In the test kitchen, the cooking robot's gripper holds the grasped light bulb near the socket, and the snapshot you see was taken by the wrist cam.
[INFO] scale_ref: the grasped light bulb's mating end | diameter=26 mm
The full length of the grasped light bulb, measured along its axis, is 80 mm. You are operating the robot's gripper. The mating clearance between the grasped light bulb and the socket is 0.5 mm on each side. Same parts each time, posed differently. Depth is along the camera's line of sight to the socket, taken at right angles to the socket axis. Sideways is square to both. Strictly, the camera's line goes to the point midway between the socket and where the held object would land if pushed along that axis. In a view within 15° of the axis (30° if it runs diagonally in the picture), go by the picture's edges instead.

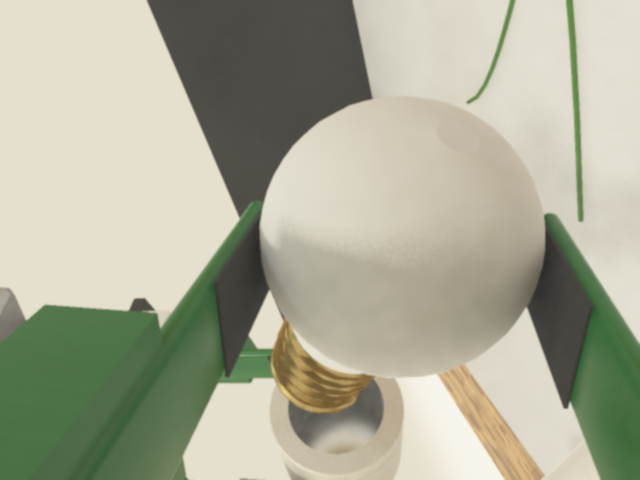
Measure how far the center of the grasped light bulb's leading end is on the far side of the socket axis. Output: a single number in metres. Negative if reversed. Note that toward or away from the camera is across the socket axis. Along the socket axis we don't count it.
0.0033
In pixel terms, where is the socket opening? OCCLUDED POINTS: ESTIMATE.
(335, 405)
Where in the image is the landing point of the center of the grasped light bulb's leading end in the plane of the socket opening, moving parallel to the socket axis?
(323, 396)

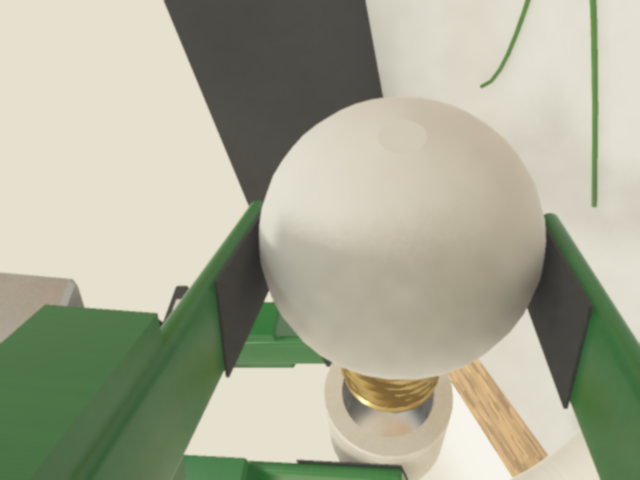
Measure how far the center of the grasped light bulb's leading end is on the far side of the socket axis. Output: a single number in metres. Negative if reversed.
-0.0019
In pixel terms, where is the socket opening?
(387, 391)
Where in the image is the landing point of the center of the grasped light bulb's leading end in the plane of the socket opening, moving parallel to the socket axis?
(388, 397)

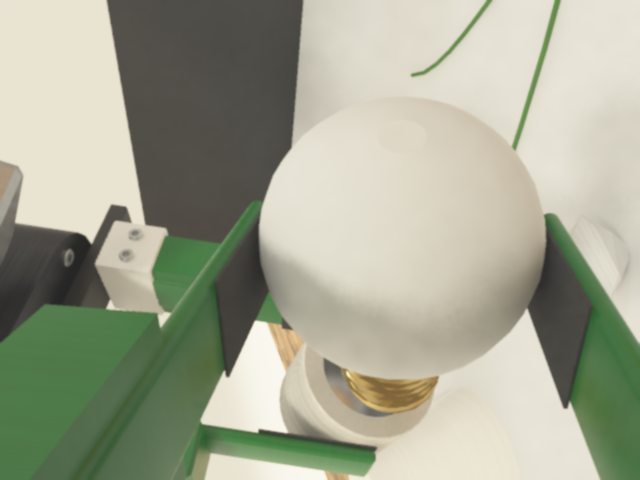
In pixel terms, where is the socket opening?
(370, 366)
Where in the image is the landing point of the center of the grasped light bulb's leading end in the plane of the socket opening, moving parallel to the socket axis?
(381, 374)

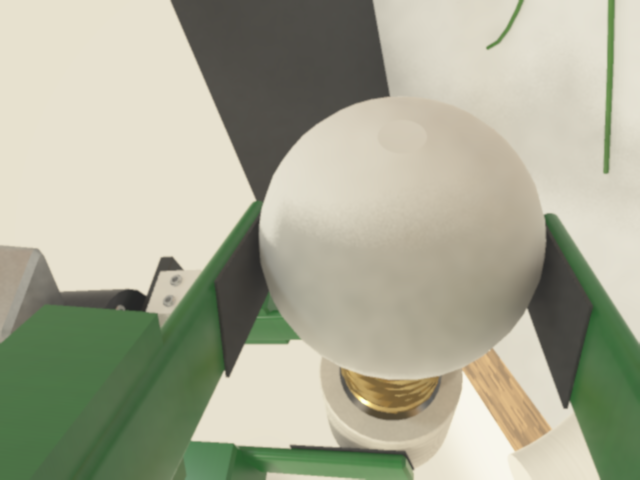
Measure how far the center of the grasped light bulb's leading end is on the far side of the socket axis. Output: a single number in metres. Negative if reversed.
0.0000
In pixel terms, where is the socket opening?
(389, 369)
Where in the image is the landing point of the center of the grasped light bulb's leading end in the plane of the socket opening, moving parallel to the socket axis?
(389, 369)

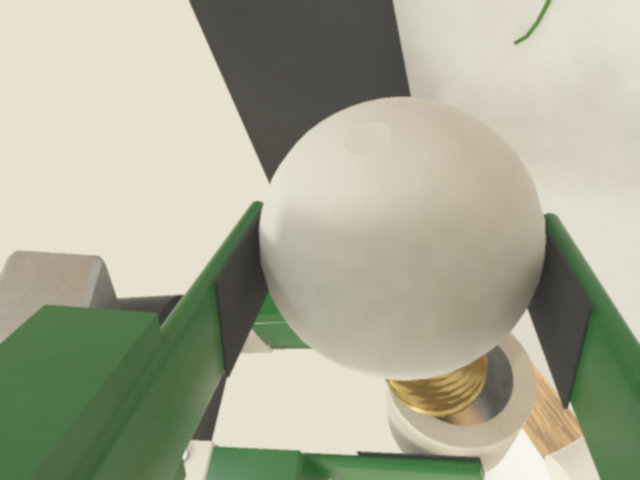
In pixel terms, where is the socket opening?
(458, 373)
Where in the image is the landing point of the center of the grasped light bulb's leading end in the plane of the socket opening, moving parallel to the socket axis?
(435, 372)

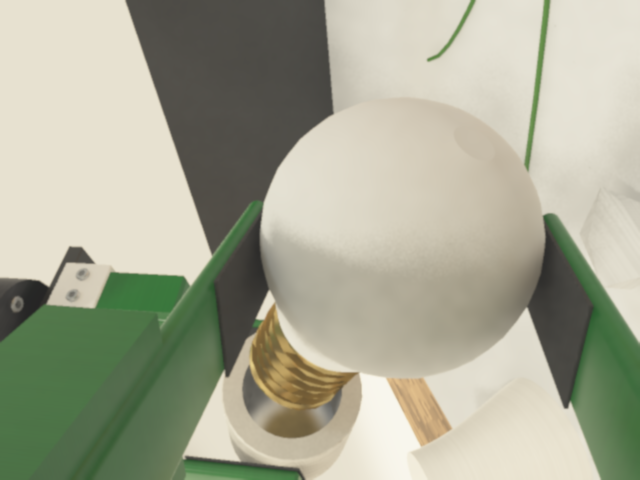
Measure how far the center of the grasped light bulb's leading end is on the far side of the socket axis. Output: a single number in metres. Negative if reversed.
0.0031
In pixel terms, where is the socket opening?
(292, 386)
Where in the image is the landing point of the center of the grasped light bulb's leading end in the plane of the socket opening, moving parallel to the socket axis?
(294, 375)

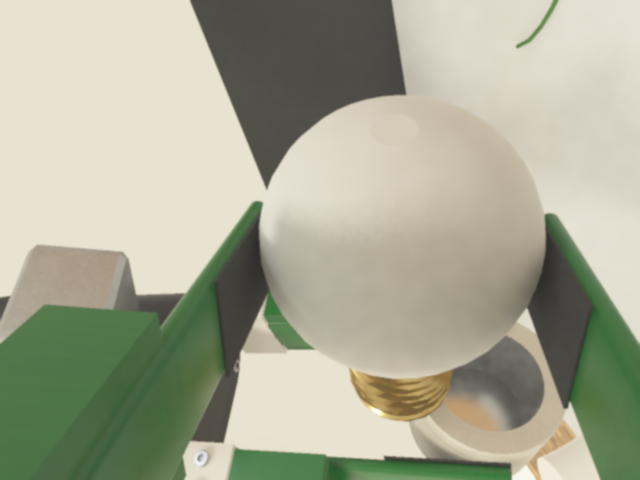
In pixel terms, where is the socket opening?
(488, 378)
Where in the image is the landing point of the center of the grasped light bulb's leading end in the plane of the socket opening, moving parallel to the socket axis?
(400, 375)

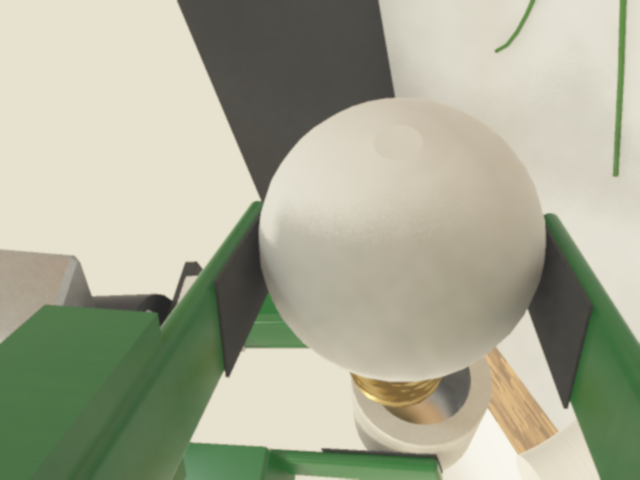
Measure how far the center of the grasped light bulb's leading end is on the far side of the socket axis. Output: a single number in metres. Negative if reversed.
0.0001
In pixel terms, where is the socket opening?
(419, 374)
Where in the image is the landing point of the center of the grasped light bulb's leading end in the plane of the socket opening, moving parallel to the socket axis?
(394, 370)
